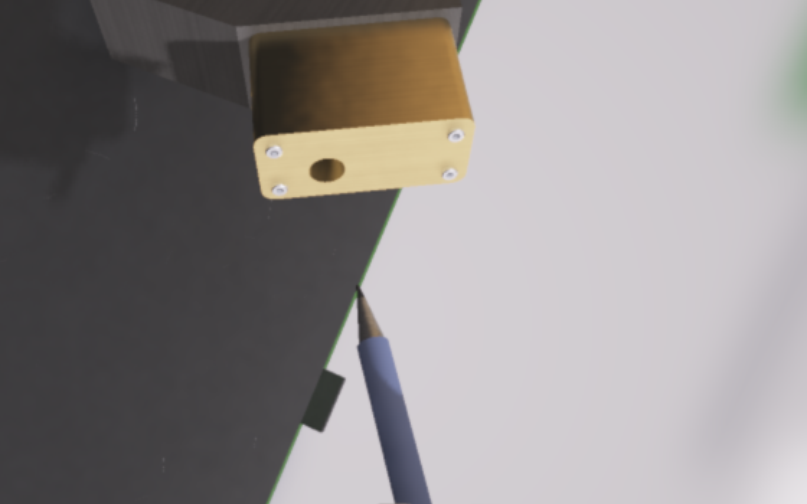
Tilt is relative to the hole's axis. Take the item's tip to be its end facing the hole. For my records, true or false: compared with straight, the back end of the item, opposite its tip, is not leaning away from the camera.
False
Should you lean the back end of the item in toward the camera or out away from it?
toward
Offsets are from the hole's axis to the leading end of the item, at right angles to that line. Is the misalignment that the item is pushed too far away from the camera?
No
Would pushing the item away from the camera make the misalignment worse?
No
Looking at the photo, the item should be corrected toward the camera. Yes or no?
No
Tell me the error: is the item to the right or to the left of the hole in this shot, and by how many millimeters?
To the right, 4.4 millimeters
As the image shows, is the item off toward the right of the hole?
Yes
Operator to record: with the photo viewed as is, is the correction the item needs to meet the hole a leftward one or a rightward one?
Leftward
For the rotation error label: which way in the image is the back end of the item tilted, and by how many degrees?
Right, 6°
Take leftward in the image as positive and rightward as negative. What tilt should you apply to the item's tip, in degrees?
-6°
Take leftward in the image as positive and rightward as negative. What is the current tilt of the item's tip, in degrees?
6°
